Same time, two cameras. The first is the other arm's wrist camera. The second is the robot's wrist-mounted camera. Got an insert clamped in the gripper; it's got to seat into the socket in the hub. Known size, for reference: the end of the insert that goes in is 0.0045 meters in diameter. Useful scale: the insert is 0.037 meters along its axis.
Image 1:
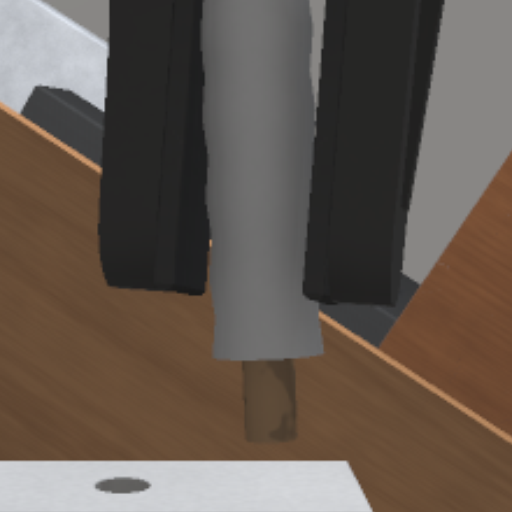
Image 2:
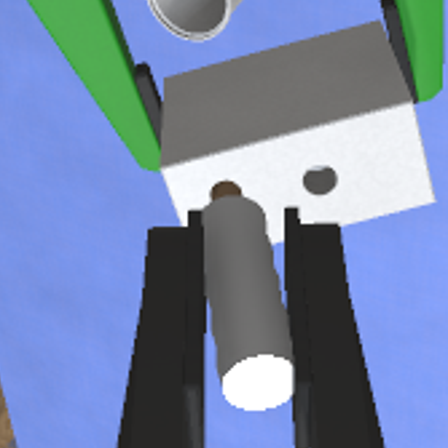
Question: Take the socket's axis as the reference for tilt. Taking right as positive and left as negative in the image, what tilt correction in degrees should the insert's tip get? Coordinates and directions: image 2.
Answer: 3.7°
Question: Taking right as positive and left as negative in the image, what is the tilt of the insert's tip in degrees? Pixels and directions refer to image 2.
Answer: -3.7°
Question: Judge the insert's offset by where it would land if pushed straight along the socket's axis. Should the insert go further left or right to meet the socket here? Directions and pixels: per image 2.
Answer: right
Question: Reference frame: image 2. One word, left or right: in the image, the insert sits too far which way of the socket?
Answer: left
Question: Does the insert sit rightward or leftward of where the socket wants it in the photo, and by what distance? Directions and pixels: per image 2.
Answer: Leftward, 13.5 mm
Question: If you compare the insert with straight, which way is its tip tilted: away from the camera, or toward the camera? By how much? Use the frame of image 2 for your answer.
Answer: Toward the camera, 5.9 degrees
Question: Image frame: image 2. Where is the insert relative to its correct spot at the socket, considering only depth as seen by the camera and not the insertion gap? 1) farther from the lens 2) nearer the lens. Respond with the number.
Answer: 2
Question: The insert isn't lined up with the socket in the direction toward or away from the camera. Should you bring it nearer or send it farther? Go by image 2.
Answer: Farther
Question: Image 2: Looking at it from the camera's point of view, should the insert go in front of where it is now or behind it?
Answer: behind
